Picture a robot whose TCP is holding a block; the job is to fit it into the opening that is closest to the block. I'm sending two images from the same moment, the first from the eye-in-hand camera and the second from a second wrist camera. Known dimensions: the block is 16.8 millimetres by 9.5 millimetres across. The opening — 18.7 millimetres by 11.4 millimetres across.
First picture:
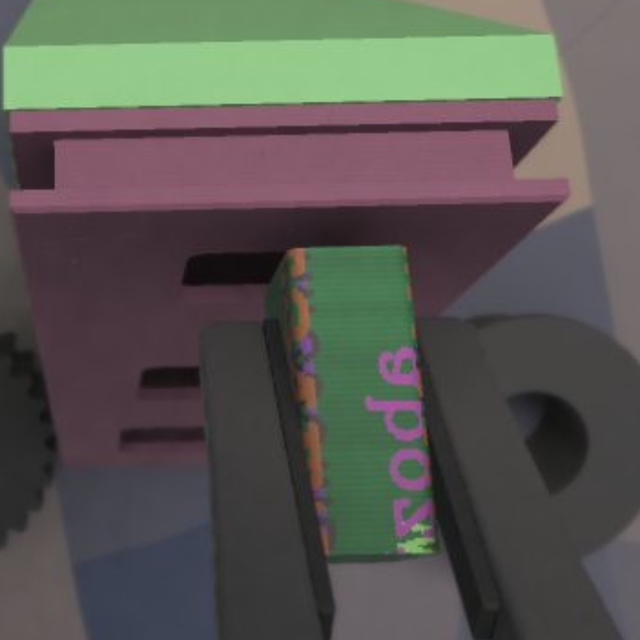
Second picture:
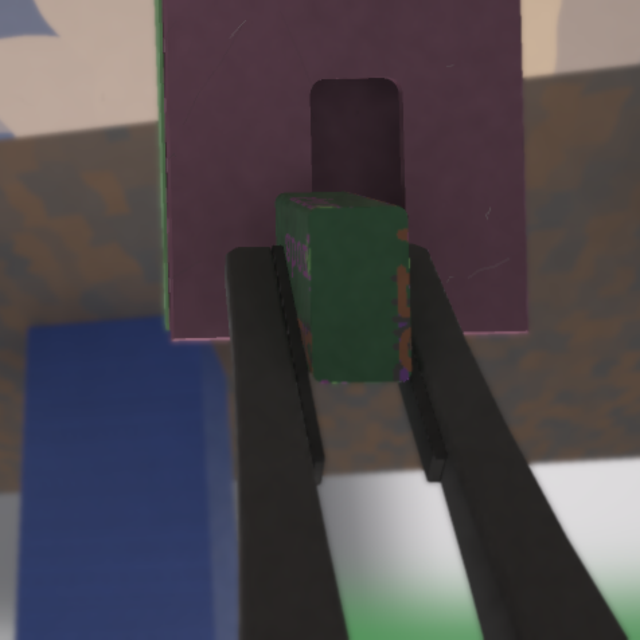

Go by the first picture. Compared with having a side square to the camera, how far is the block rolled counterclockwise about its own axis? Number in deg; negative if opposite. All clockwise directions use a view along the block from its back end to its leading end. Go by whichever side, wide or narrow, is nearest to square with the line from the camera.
-11.0

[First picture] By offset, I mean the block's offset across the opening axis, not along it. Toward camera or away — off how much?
11.7 mm toward the camera.

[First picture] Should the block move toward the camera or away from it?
away

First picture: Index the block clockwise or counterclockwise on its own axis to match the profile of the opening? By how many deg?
0.0°
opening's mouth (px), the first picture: [242, 279]
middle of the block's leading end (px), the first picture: [330, 273]
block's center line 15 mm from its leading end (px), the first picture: [346, 454]
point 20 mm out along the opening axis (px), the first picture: [256, 496]
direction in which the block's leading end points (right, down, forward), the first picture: [-0.02, -0.94, 0.34]
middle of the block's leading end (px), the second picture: [316, 262]
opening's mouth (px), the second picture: [357, 153]
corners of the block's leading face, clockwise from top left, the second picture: [274, 192], [354, 191], [357, 331], [278, 333]
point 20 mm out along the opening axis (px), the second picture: [402, 158]
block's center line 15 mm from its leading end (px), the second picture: [342, 281]
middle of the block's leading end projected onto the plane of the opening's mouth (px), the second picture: [311, 259]
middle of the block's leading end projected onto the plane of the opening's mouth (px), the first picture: [327, 239]
